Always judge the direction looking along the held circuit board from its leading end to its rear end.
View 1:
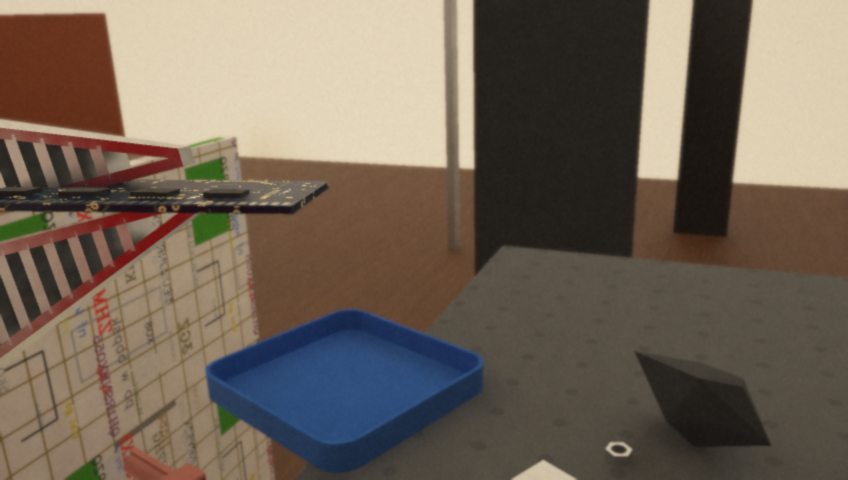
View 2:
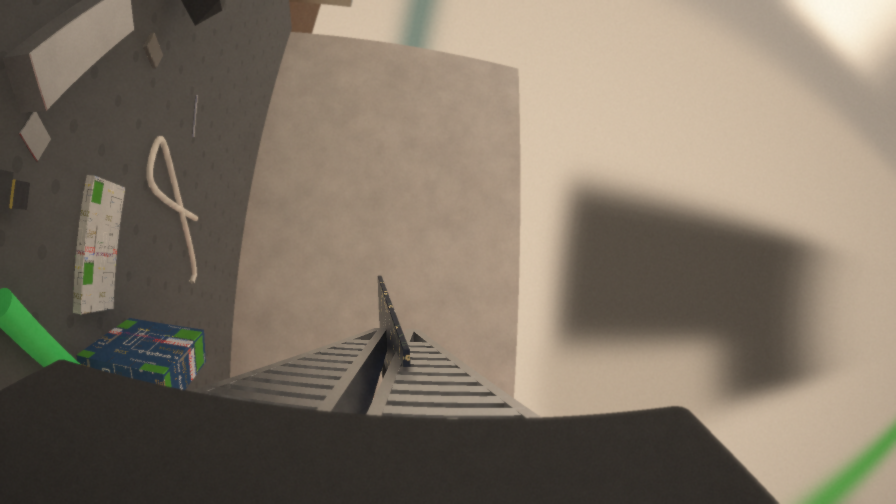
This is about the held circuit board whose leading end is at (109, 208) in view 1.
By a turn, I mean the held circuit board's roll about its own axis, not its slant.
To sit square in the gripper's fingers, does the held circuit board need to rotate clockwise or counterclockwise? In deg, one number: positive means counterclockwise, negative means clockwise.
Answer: 15
